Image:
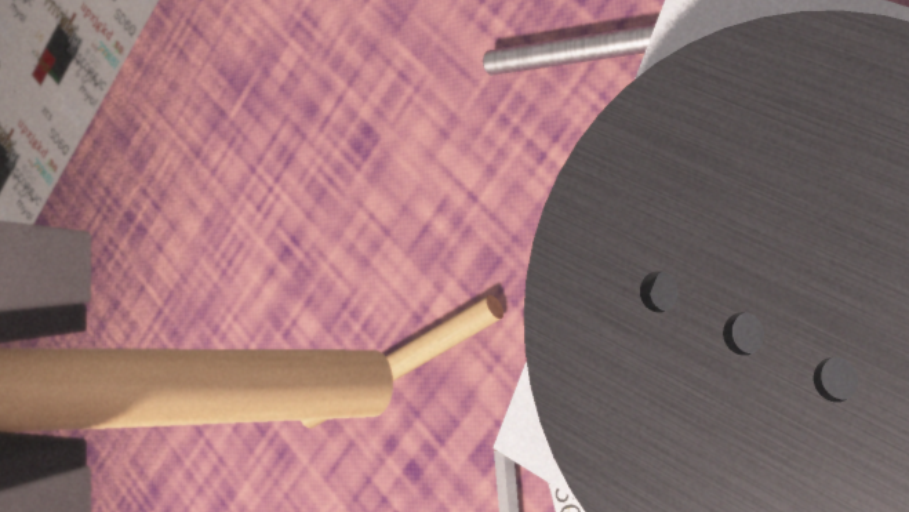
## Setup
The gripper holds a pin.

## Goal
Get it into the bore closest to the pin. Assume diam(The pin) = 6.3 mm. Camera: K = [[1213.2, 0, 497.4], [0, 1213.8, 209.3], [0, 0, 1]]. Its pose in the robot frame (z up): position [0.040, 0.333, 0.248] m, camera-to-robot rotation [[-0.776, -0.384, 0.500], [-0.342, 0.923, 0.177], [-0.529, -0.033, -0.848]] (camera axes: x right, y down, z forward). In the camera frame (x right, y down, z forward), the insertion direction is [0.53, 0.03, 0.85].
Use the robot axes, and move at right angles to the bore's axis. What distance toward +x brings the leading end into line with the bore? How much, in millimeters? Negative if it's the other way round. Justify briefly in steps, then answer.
Move toward the bottom of the picture ≈ 0.6 mm, along [-0.55, 0.83, 0.00]
Move further from the camera ≈ -4.0 mm, along [0.83, 0.55, 0.00]
x: 0.6 × -0.55 + -4.0 × 0.83 = -3.6 mm
Final answer: -3.6
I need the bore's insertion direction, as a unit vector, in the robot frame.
[0.00, 0.00, -1.00]
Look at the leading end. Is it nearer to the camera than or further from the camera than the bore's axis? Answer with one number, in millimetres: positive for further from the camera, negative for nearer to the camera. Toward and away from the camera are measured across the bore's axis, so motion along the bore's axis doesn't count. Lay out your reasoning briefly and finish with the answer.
Leading end at [372, 383], bore at [743, 333]
Gap along the axis ≈ 87.8 mm
Pushed straight in, it lands at [718, 333]
Its miss has a component of 24.2 px further from the camera
Scale that way ≈ 6.07 px/mm
Offset = 24.2 / 6.07 = 4.0 mm
Final answer: 4.0
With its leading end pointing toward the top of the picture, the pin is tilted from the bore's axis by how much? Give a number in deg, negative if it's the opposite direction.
-6
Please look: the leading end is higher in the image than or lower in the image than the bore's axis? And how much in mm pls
higher, 0.6 mm
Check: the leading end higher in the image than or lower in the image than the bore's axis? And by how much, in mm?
higher, 0.6 mm
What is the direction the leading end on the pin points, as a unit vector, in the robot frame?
[-0.26, -0.06, -0.96]
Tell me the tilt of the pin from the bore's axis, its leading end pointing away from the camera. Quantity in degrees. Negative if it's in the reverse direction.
-15
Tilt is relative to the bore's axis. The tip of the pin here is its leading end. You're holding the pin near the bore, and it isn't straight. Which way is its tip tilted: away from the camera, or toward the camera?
toward
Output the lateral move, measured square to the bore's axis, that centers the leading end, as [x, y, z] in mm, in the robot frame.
[-3.6, -1.7, 0.0]
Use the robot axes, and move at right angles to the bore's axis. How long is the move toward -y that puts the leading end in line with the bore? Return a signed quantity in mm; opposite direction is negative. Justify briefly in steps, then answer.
Move toward the bottom of the picture ≈ 0.6 mm, along [-0.55, 0.83, 0.00]
Move further from the camera ≈ -4.0 mm, along [0.83, 0.55, 0.00]
y: 0.6 × 0.83 + -4.0 × 0.55 = -1.7 mm
Final answer: 1.7
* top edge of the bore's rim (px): [739, 312]
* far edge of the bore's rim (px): [723, 336]
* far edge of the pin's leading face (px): [353, 386]
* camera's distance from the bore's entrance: 19.3 cm
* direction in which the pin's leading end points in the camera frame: [0.73, 0.08, 0.67]
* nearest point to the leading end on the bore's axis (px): [407, 384]
